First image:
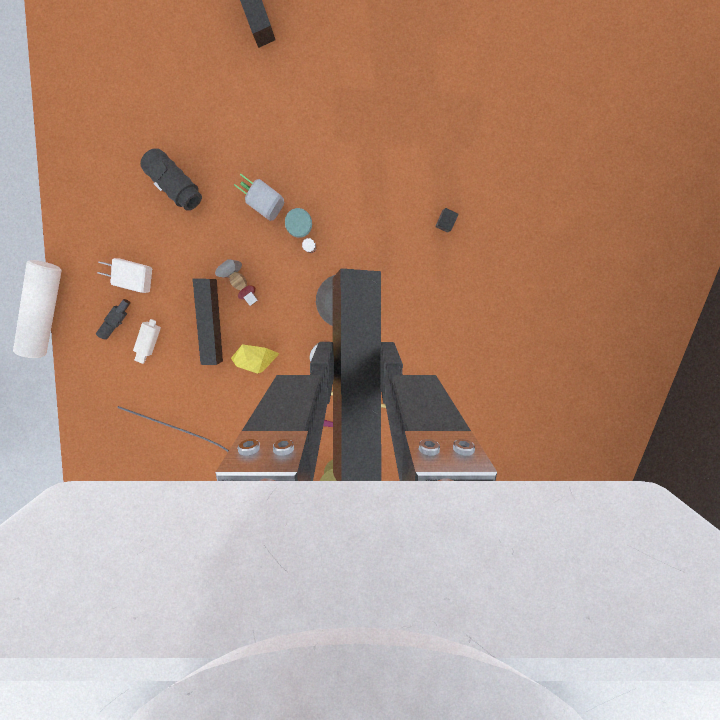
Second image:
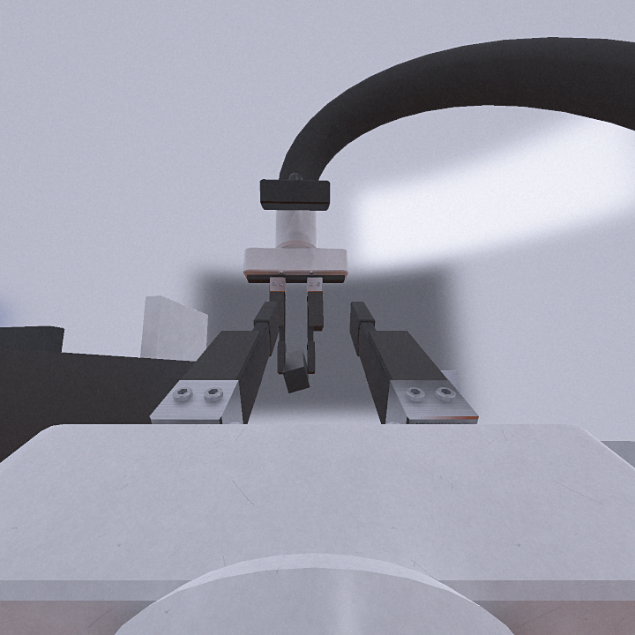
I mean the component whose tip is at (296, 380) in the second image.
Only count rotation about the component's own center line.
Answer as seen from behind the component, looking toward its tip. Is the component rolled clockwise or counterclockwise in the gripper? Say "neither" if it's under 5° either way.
Clockwise

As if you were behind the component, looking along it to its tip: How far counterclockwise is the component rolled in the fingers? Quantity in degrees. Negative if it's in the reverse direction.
-15.6

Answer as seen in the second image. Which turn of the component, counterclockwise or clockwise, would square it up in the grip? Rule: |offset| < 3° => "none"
Clockwise
